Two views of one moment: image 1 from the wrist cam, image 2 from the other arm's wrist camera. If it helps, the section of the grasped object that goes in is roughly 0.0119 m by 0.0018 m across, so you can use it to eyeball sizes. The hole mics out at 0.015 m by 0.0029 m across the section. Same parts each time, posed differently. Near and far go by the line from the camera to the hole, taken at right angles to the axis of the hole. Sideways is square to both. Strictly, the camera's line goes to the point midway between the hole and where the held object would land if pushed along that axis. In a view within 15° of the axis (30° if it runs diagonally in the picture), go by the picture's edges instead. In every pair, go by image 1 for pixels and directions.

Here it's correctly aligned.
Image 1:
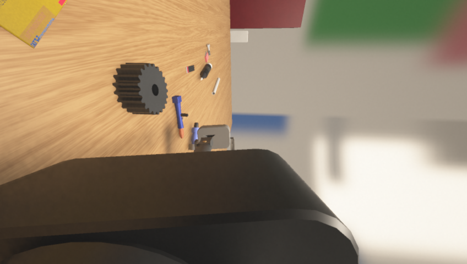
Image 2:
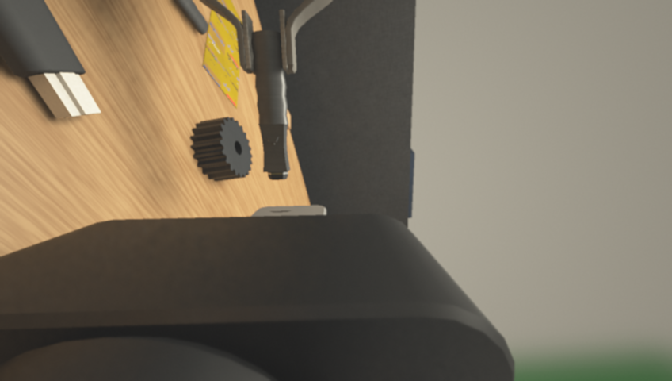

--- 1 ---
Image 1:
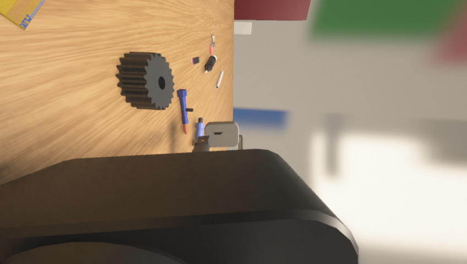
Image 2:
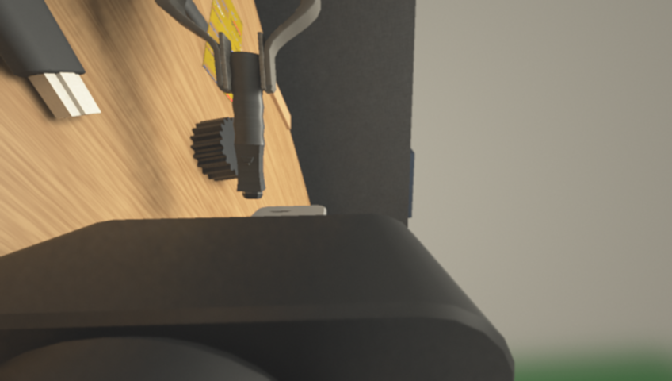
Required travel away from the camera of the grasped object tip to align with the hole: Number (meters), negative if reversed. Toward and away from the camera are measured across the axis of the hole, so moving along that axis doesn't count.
-0.0089
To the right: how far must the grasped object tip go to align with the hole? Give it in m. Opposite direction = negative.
0.0124
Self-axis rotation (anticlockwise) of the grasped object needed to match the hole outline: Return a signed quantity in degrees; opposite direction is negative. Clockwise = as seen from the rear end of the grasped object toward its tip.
-1.3
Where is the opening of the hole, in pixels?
(217, 133)
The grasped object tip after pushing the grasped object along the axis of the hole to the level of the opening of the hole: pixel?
(205, 136)

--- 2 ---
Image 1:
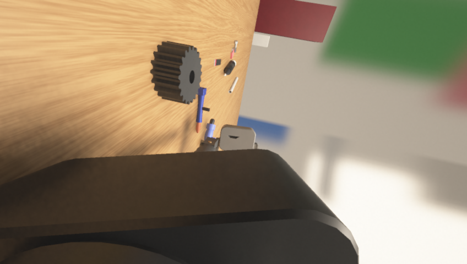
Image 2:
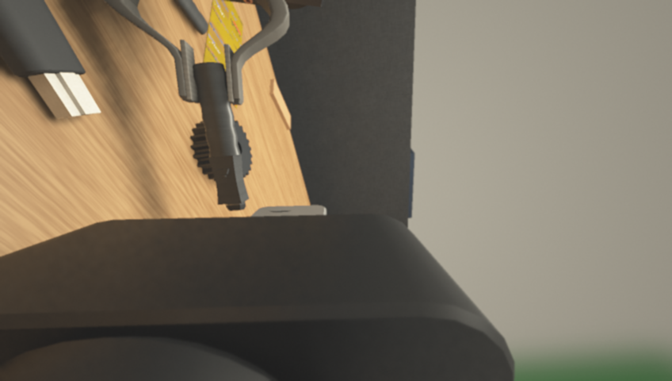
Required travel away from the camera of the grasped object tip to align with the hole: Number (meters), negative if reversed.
-0.0091
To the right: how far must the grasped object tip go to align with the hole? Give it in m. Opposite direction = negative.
0.0230
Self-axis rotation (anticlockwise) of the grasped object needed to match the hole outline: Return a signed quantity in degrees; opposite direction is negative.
4.5
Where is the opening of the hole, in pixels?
(233, 137)
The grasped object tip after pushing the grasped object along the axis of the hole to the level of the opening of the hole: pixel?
(213, 139)

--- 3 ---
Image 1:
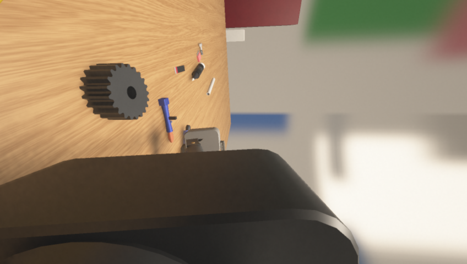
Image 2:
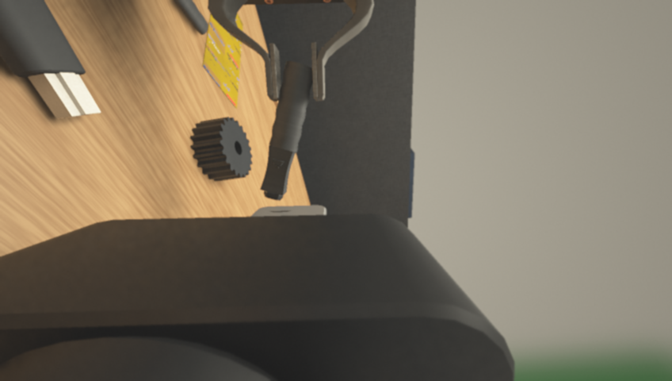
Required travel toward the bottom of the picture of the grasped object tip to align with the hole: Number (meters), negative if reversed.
0.0005
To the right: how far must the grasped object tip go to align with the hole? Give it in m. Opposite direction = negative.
0.0046
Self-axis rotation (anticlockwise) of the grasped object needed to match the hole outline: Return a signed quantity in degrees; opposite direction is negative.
1.6
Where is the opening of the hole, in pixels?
(197, 140)
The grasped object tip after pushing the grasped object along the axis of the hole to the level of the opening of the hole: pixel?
(193, 140)

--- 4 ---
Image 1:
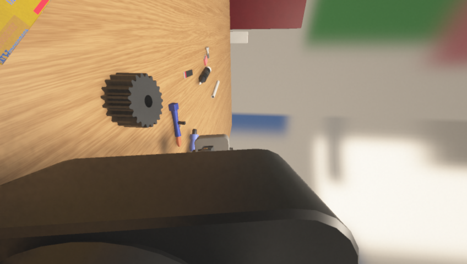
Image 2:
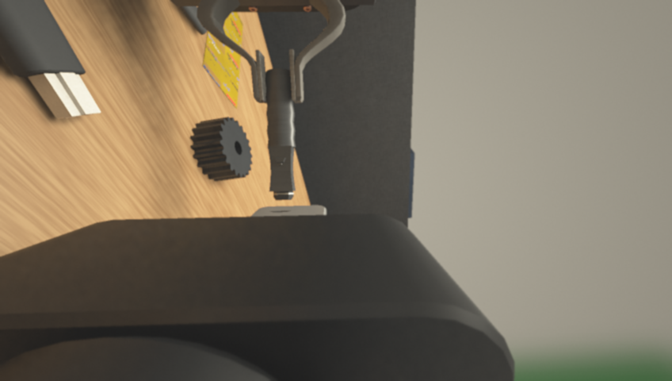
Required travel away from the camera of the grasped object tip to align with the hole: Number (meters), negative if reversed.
-0.0005
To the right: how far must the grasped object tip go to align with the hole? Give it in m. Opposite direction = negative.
-0.0032
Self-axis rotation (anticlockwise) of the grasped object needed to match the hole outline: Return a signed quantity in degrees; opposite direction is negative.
0.0
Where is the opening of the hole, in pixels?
(207, 147)
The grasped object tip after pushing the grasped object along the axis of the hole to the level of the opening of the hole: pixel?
(209, 148)

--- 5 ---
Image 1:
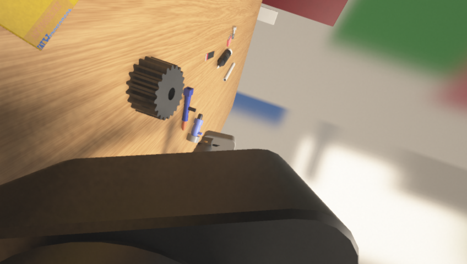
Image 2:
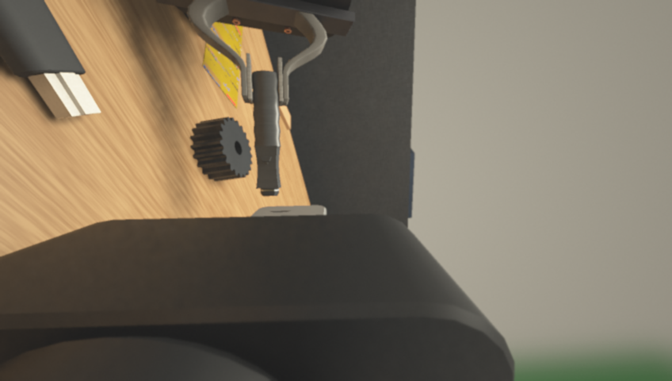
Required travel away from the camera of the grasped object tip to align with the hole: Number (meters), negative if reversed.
0.0080
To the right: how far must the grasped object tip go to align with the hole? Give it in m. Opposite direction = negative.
0.0091
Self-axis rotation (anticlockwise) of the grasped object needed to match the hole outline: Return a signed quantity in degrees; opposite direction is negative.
-1.7
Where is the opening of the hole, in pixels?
(213, 145)
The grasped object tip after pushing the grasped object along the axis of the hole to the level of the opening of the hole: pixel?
(208, 137)
